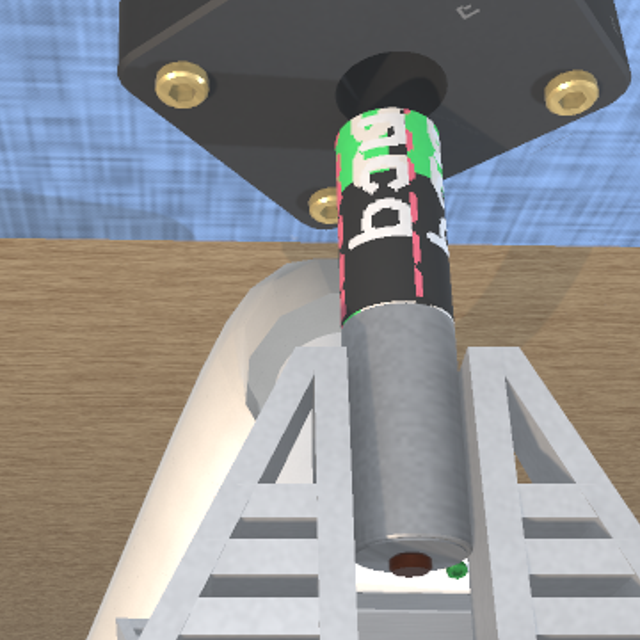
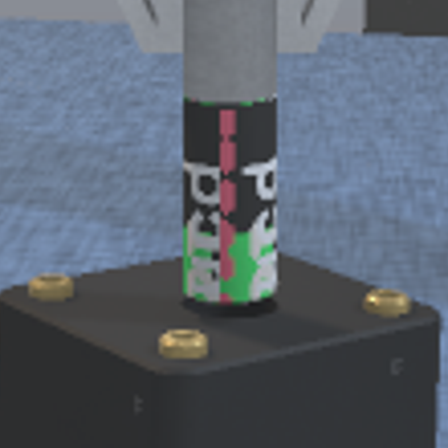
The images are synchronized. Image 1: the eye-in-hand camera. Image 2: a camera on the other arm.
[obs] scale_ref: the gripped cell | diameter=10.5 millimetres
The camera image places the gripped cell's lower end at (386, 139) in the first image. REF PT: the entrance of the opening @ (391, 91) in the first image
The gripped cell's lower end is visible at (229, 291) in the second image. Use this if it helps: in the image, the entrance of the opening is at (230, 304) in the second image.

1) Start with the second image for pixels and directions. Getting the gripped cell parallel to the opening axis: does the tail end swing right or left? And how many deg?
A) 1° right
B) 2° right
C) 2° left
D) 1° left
B

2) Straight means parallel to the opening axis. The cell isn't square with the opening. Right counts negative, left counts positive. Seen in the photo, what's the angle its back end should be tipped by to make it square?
-2°

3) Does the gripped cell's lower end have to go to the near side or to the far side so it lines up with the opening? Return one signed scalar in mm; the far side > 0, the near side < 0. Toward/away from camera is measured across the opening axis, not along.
4

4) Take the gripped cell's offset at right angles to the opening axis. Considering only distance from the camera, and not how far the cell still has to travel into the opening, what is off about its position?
It is too close to the camera

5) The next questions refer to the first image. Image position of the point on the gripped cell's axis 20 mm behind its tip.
(396, 310)

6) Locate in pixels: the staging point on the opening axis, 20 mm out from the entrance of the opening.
(410, 262)

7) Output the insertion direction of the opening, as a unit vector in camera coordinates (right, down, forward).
[-0.04, -0.90, 0.42]

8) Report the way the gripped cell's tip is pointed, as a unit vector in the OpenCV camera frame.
[0.00, -0.91, 0.42]

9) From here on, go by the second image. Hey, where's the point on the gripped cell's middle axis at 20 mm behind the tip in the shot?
(229, 113)

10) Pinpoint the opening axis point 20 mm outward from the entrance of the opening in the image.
(237, 129)

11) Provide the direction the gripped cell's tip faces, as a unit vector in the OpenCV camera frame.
[0.00, 1.00, 0.01]

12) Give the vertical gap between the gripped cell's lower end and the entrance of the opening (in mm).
3

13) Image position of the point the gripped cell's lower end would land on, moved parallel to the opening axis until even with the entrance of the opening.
(228, 314)

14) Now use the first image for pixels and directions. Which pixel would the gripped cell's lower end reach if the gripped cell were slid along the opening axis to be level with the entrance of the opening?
(384, 119)

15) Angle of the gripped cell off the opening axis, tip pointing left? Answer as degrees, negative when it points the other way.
-2
